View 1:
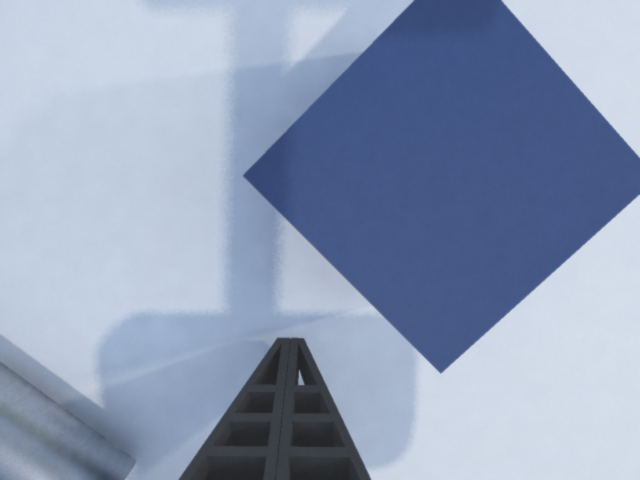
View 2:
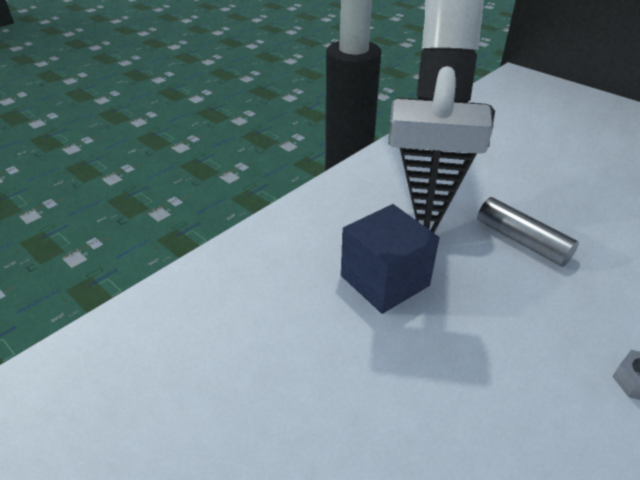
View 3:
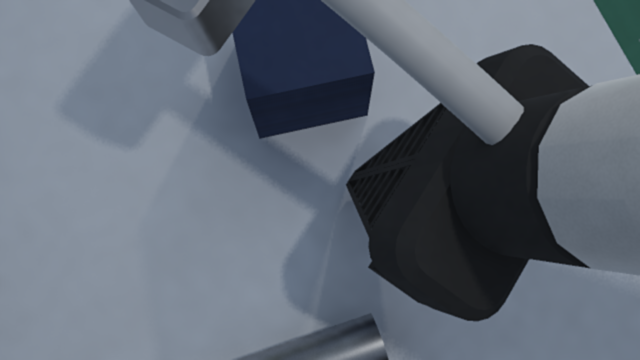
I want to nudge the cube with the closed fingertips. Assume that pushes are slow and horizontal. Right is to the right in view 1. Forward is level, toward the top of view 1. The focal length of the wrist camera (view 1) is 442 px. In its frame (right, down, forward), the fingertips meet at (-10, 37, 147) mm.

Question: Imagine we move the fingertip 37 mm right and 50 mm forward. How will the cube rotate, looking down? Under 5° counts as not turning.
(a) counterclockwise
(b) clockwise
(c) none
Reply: a
